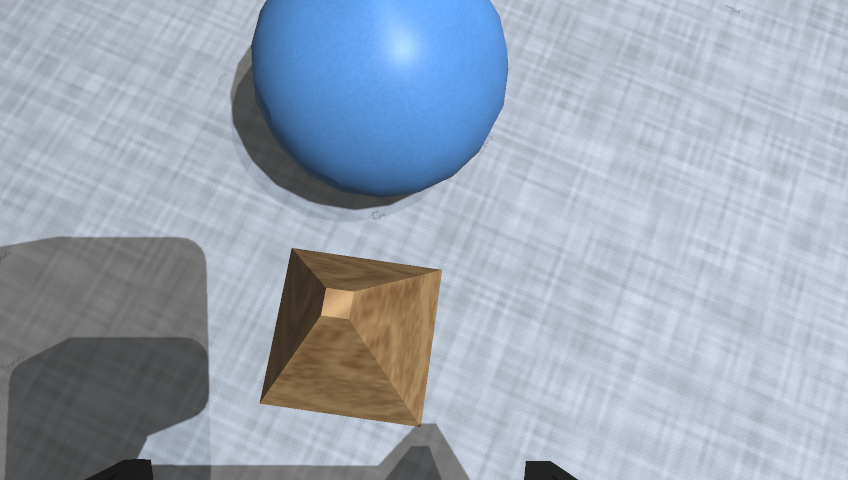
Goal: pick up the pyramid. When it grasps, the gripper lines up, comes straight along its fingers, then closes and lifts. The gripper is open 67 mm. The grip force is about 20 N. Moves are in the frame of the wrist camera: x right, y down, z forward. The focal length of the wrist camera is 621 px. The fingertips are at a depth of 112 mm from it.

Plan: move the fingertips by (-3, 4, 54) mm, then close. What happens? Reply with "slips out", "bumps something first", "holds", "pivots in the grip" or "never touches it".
slips out

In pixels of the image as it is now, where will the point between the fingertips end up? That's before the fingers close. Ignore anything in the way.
(357, 412)

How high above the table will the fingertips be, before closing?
4 mm

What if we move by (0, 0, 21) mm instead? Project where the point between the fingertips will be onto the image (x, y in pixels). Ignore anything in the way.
(353, 434)

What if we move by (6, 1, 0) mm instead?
(376, 475)
